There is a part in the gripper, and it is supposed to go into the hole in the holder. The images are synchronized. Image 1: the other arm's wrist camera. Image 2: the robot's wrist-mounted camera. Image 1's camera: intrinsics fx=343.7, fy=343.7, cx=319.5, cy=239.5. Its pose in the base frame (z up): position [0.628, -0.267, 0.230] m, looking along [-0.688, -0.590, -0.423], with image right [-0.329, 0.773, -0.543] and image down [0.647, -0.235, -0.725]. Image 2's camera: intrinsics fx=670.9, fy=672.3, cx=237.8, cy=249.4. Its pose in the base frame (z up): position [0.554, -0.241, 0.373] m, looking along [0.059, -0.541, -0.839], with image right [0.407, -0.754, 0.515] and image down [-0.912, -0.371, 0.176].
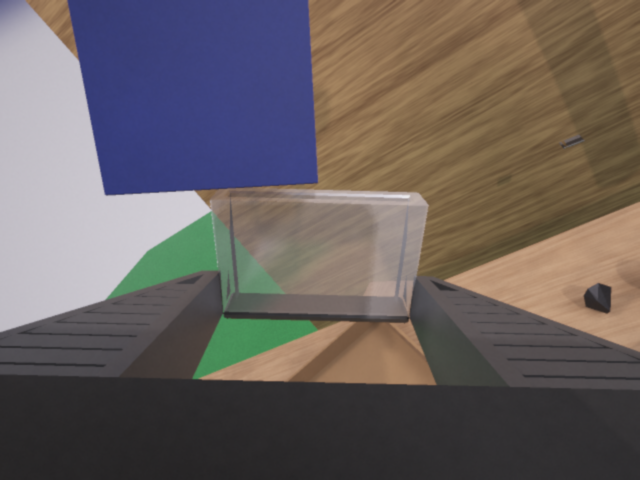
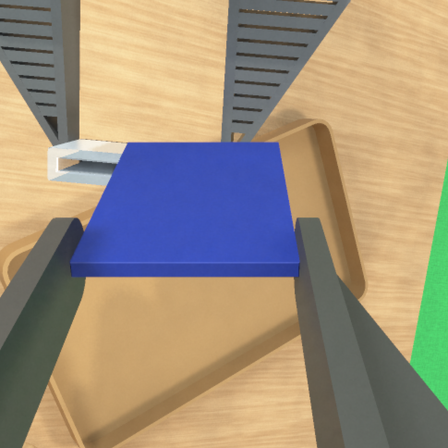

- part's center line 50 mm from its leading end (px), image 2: [191, 229]
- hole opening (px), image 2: [129, 171]
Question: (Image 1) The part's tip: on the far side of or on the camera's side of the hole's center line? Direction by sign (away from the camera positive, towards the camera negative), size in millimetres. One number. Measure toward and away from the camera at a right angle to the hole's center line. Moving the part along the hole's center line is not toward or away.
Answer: -5
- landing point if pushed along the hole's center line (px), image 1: [217, 207]
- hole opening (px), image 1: [319, 196]
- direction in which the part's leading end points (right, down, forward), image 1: [0.05, 0.97, 0.22]
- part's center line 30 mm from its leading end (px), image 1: [193, 7]
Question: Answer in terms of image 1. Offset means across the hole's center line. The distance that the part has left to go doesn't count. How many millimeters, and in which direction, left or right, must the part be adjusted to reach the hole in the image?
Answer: 20 mm, right
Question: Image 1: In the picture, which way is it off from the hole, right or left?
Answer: left
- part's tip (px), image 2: [203, 147]
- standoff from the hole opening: 4 mm
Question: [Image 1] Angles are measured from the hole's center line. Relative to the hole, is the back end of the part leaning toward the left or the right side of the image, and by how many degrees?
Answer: Toward the left side, 3 degrees
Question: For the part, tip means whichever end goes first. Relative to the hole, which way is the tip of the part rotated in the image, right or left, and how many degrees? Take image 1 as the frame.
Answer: Right, 3 degrees
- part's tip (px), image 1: [215, 189]
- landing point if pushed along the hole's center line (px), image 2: [204, 145]
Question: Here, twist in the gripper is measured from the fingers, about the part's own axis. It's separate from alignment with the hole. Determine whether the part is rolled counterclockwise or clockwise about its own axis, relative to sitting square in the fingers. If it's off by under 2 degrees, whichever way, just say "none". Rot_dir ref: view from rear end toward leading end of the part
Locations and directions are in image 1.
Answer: none
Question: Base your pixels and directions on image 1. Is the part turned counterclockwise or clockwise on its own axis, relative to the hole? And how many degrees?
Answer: counterclockwise, 4 degrees
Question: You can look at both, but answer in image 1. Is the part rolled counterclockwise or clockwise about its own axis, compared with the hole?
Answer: counterclockwise
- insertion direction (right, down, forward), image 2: [0.06, -0.24, 0.97]
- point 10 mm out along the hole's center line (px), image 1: [320, 148]
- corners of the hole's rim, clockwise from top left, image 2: [57, 158], [203, 171], [202, 184], [57, 171]
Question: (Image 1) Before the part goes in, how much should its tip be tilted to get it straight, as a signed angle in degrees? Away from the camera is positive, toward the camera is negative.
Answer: +13°
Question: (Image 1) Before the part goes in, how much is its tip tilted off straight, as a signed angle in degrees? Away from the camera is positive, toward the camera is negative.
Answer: -13°
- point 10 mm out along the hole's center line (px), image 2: [121, 176]
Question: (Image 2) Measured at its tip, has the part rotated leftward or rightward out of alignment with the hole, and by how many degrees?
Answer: Leftward, 4°
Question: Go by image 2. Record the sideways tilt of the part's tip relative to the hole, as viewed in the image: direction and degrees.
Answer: Left, 4°
